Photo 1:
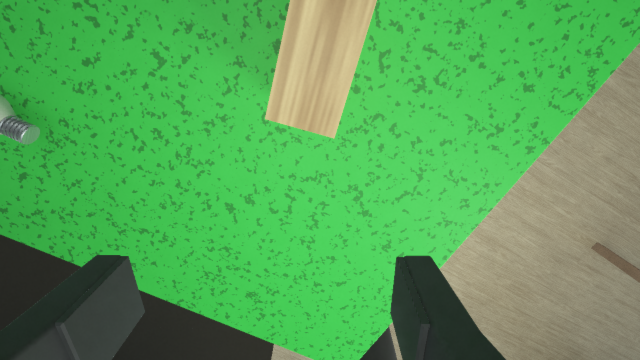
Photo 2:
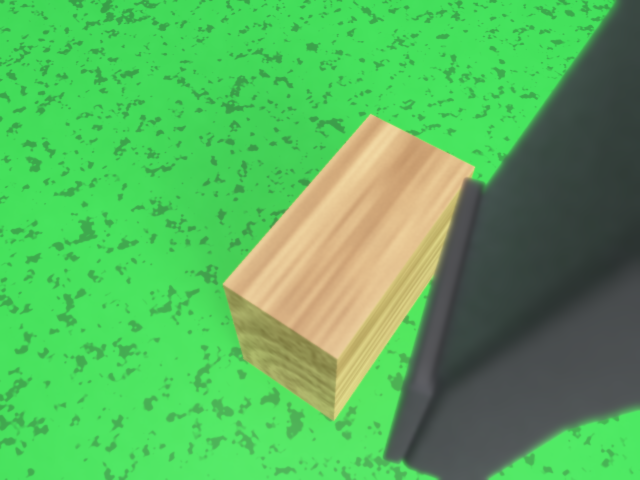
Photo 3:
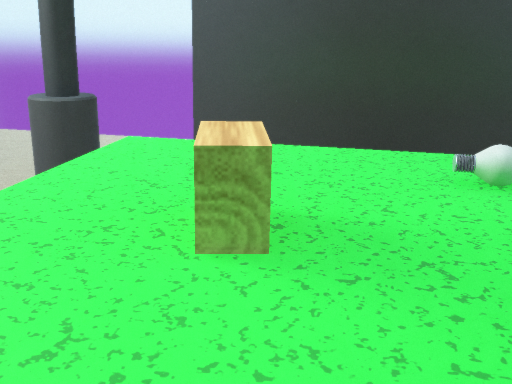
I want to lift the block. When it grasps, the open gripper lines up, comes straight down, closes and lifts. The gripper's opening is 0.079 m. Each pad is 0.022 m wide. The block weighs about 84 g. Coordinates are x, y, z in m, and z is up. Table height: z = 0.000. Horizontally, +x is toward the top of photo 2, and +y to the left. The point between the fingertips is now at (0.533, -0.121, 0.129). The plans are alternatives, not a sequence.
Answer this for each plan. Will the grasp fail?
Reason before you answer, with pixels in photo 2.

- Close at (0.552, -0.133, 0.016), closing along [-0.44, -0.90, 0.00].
Open fingertips: (157, 346) and (393, 463)
Their height above the table: 0.016 m
Way in: clear.
The fingers overlap it by 0.037 m from their tips.
They meet a corner or a slope.
That's too steep for friction to hold.
Answer: Yes

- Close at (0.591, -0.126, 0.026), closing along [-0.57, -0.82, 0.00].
Open fingertips: (156, 212) and (356, 338)
Their height above the table: 0.026 m
Way in: a finger hits the block at (384, 268).
Answer: Yes

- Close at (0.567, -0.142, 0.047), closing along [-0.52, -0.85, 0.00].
Open fingertips: (179, 244) and (431, 386)
Their height above the table: 0.047 m
Way in: clear.
The fingers overlap it by 0.007 m from their tips.
Width at the pads: 0.036 m
Once gripped, the pads press on it head-on.
Weight: about 84 g
Center of mass: (352, 269), 0.029 m horizontally from the middle of where it's gripped
The pads can hold that.
Answer: No

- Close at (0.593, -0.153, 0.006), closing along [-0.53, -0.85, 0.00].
Open fingertips: (239, 240) and (438, 350)
Their height above the table: 0.006 m
Way in: clear.
The fingers overlap it by 0.047 m from their tips.
Width at the pads: 0.035 m
Once gripped, the pads press on it head-on.
Weight: about 84 g
Center of mass: (352, 269), 0.001 m horizontally from the middle of where it's gripped
The pads can hold that.
Answer: No

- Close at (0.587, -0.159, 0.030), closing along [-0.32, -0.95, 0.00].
Open fingertips: (236, 241) and (484, 314)
Their height above the table: 0.030 m
Way in: clear.
The fingers overlap it by 0.024 m from their tips.
Width at the pads: 0.041 m
Once gripped, the pads press on it head-on.
Weight: about 84 g
Center of mass: (352, 269), 0.004 m horizontally from the middle of where it's gripped
The pads can hold that.
Answer: No

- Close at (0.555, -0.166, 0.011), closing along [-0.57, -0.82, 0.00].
Open fingertips: (273, 330) and (495, 475)
Their height above the table: 0.011 m
Way in: a finger hits the block at (238, 294).
Answer: Yes
